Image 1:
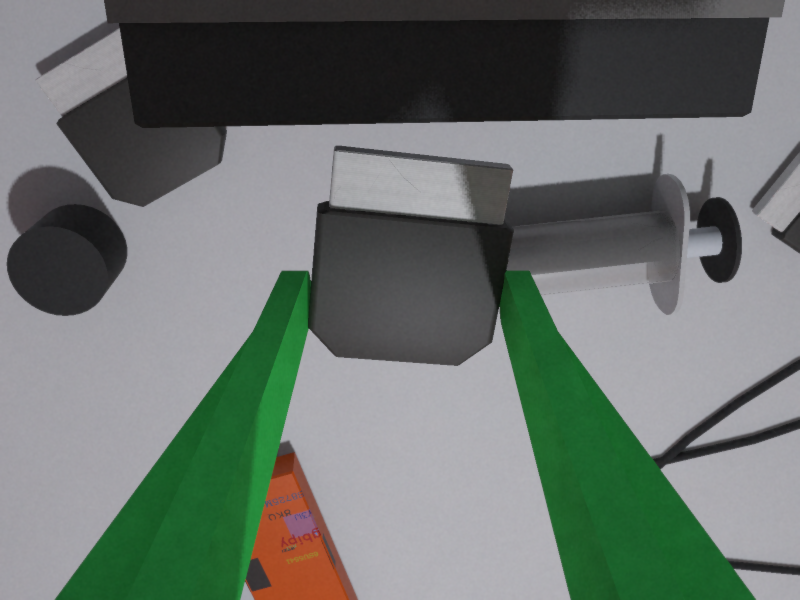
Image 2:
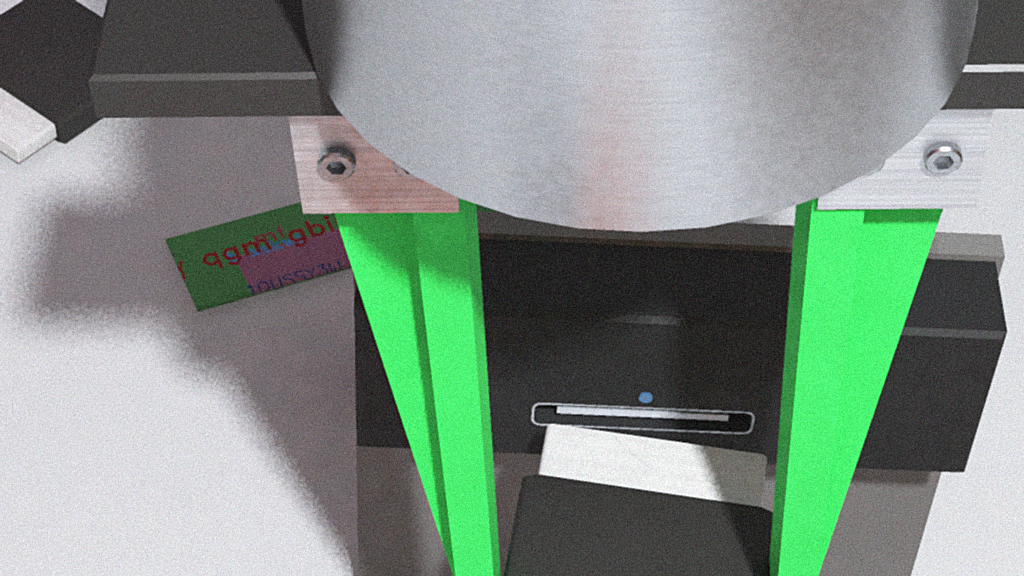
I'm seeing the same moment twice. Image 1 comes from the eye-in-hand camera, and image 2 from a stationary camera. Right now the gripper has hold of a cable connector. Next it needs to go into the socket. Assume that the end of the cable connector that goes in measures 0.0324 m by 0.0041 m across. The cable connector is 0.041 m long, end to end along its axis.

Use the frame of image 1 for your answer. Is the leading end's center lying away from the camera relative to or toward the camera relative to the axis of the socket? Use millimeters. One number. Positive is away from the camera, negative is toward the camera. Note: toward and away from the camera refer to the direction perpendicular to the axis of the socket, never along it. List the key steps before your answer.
Image 1: leading end at [424, 156], socket at [414, 99]
Image 2: leading end at [655, 446], socket at [642, 418]
Let g be the gap along the axis, d the offset away from image 1's camera, and s the offset to the right in image 1
s ≈ 1.8 mm
In image 1 it looks 9.8 mm out along the axis: 0.99 g - 0.16 d = 9.8
In image 2 it looks 4.2 mm out along the axis: 0.77 g + 0.63 d = 4.2
Solving: g = 9.2 mm, d = -4.5 mm
=> -4.5

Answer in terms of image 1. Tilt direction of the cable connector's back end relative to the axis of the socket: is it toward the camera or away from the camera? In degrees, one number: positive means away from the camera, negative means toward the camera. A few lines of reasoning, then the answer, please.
Leading end at [424, 156]
30 mm back along its center line: [403, 308]
If it were straight, that would be at [423, 308]
The difference has a component of 1.0 px toward the camera
At about 2.17 px/mm, that's 1.0 / 2.17 = 0.5 mm
Its back end leans asin(0.5 / 30) = 1° that way, so its leading end points away from the camera
=> -1

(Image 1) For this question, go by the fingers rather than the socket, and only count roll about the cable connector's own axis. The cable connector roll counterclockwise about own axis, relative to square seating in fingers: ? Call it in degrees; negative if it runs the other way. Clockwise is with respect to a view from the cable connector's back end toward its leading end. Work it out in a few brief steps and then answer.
Across its leading end, its midline runs from [333, 147] to [512, 166]
Square in the fingers, that would run from [334, 145] to [513, 168]
So it's rolled about 5° clockwise
=> -5

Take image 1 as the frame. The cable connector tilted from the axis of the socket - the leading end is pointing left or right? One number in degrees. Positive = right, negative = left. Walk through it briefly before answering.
Leading end at [424, 156]
30 mm back along its center line: [403, 308]
If it were straight, that would be at [423, 308]
The difference has a component of 19.7 px left
At about 5.1 px/mm, that's 19.7 / 5.1 = 3.9 mm
Its back end leans asin(3.9 / 30) = 7° that way, so its leading end points right
=> 7
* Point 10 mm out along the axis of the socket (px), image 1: [414, 155]
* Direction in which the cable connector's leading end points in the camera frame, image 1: [0.13, -0.91, -0.40]
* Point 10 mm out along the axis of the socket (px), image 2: [643, 470]
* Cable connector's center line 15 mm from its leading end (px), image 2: [644, 527]
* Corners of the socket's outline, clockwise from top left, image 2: [534, 403], [753, 413], [749, 432], [533, 423]
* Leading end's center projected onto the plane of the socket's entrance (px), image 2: [654, 398]
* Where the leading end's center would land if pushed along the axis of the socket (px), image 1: [424, 104]

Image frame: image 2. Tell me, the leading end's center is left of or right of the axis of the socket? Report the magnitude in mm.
1.8 mm right

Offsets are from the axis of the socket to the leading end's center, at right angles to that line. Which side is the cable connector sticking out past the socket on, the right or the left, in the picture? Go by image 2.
right
